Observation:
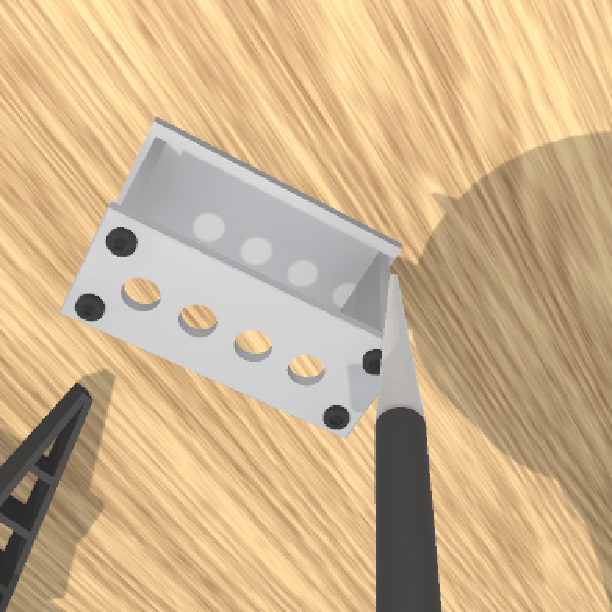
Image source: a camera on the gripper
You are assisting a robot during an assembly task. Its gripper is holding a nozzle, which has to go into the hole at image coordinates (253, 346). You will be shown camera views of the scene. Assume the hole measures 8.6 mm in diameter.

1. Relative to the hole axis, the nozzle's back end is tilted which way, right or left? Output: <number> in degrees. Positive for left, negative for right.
0
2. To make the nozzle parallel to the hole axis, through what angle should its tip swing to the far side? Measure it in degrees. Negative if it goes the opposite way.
-2
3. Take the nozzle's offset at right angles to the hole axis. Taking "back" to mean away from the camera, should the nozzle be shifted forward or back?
back
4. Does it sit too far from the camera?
No.
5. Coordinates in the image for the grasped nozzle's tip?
[393, 277]
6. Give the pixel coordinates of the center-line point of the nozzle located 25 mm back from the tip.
[396, 341]
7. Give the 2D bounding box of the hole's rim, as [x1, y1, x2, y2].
[234, 330, 271, 361]
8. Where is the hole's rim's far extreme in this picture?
[252, 361]
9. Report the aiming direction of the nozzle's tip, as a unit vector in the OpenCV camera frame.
[0.00, -0.52, 0.86]
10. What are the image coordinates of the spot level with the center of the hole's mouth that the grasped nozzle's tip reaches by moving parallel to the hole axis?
[392, 252]
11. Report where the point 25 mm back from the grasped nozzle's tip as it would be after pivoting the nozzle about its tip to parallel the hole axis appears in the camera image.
[397, 346]
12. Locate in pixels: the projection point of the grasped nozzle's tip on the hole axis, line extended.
[248, 373]
